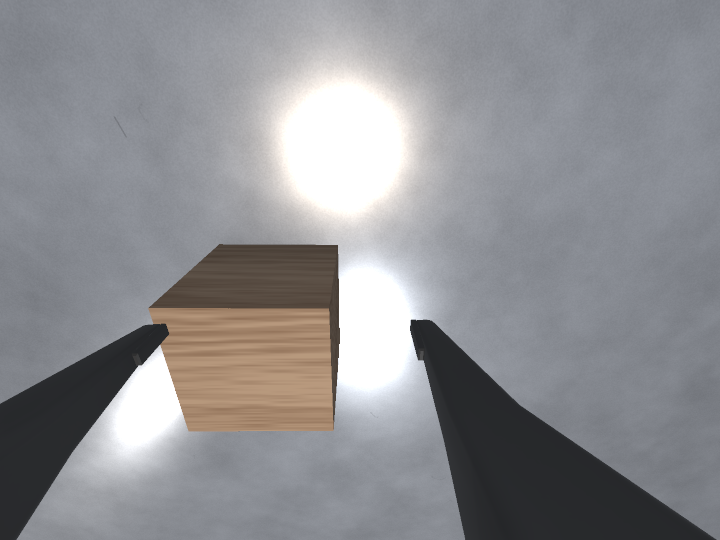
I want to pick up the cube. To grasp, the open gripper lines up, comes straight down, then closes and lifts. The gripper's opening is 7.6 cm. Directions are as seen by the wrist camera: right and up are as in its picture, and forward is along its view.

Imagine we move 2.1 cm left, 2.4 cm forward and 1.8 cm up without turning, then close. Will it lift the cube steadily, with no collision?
No.

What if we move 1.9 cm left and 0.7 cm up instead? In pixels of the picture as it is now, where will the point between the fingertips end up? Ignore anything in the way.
(228, 304)

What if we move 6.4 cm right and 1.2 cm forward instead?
(479, 320)

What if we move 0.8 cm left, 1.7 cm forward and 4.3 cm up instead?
(279, 201)

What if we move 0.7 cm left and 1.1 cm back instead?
(254, 333)
